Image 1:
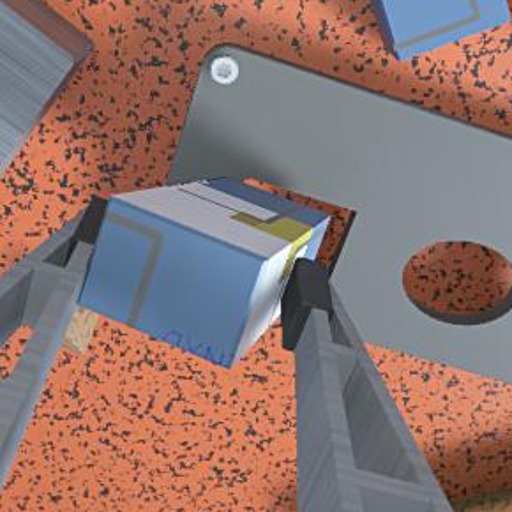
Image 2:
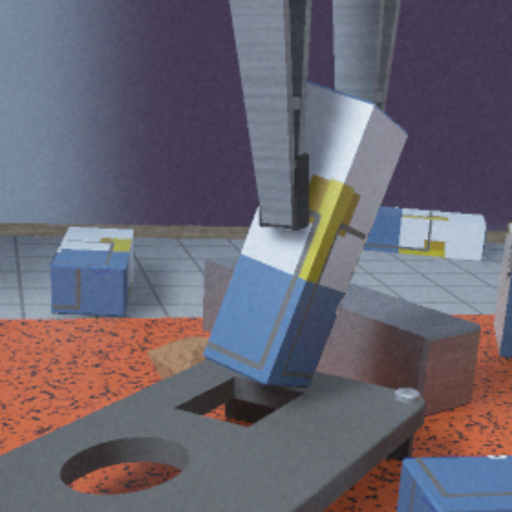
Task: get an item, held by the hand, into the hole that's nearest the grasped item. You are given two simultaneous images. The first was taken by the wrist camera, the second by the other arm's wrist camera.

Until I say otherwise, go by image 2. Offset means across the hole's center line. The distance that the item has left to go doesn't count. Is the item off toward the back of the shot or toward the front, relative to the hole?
Toward the back
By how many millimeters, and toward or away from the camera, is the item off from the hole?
5.1 mm away from the camera.
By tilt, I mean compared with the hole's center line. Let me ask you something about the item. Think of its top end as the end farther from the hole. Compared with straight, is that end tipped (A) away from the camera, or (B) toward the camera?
A
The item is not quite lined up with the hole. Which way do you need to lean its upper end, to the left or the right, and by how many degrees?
To the left, 17.9°
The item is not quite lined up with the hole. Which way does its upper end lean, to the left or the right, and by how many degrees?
To the right, 17.9°
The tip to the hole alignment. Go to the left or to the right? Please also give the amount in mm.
Left, 3.7 mm
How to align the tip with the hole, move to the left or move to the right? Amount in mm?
Left, 3.7 mm
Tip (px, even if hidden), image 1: (266, 231)
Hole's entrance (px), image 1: (288, 232)
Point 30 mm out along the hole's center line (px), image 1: (294, 284)
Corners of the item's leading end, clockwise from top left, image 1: (230, 179), (327, 216), (302, 282), (207, 244)
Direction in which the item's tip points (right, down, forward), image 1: [0.21, -0.11, 0.97]
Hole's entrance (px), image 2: (241, 400)
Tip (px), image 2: (257, 373)
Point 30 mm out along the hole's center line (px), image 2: (246, 285)
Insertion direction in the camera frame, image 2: [-0.08, 0.93, 0.37]
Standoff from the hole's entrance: 5.7 mm
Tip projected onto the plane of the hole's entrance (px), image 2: (255, 394)
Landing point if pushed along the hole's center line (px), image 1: (265, 222)
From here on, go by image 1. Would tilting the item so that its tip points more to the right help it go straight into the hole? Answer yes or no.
no
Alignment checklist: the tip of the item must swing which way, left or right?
left
